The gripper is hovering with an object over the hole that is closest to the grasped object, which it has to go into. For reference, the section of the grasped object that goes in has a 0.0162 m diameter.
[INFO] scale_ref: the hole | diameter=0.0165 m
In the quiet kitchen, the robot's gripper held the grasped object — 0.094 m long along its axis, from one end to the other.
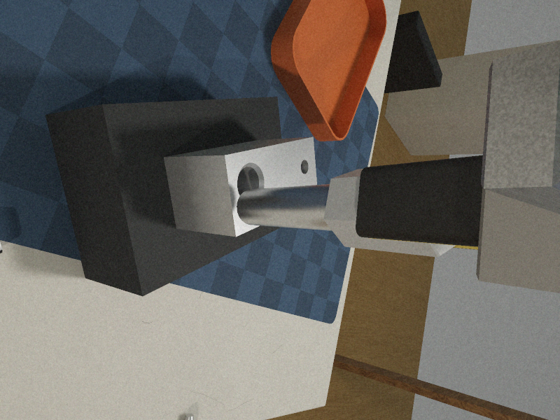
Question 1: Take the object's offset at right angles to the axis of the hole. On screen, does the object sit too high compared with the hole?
No
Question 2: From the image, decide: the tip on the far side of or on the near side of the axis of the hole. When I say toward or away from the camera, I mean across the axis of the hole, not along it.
Near side
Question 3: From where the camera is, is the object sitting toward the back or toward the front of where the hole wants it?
front
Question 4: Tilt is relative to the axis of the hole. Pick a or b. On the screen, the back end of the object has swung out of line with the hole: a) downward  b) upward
b
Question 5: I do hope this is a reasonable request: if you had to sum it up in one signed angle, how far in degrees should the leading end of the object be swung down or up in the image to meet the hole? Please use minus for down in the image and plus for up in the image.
+2.8°
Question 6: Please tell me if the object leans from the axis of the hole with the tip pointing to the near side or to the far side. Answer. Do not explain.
Far side
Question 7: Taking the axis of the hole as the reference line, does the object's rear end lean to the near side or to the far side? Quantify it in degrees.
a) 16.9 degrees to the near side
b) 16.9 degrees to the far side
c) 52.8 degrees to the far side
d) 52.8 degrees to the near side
a
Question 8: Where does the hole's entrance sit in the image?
[251, 183]
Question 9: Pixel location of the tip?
[249, 207]
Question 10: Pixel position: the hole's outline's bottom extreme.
[250, 200]
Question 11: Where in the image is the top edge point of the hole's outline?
[252, 166]
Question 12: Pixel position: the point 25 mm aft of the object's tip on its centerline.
[283, 207]
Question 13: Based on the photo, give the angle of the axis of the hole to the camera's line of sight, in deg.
49.7
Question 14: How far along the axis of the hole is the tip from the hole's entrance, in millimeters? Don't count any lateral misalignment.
8.1 mm
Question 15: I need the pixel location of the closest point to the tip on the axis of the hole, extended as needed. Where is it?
[264, 184]
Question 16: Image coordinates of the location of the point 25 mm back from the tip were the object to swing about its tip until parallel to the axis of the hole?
[295, 210]
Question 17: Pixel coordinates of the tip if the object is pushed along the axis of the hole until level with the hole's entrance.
[236, 206]
